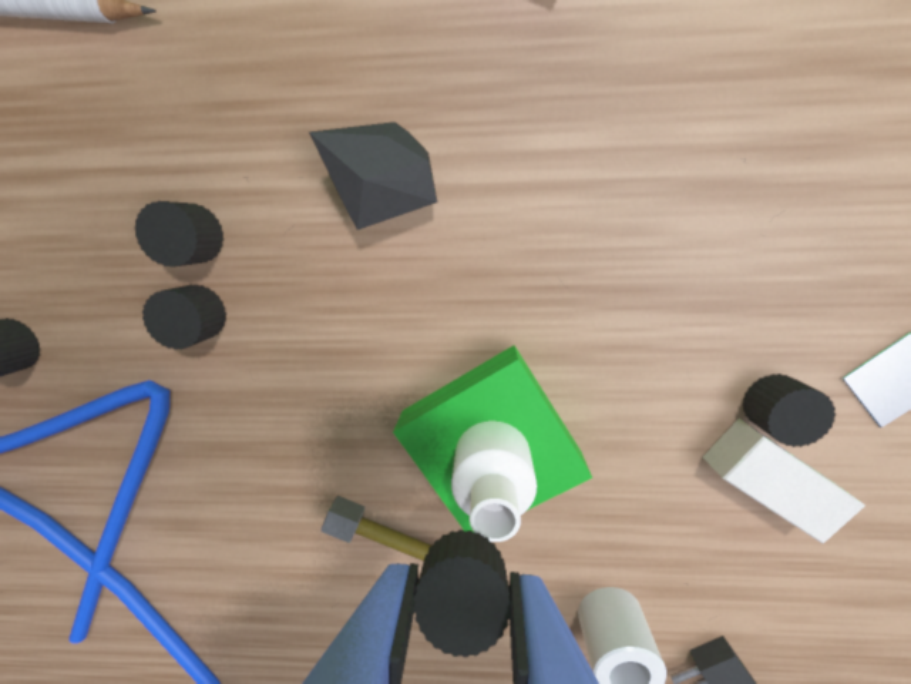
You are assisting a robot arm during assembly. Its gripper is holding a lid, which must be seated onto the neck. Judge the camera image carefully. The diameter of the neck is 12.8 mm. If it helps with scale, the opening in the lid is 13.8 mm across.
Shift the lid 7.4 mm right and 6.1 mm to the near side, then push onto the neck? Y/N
No. Swing the lid's rear end 18° to the far side, pivoting on its leading end. Then make that move, and push it straight on.
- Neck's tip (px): (495, 521)
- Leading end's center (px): (464, 572)
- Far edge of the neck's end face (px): (494, 542)
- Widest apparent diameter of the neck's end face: 51 px
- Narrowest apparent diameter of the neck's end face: 43 px
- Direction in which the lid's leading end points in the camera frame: [0.05, 0.05, 1.00]
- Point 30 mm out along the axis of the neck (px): (498, 628)
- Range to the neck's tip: 11.8 cm
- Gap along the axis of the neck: 10.7 mm
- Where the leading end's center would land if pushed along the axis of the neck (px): (465, 540)
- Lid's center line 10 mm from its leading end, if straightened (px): (461, 609)
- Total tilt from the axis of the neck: 18°
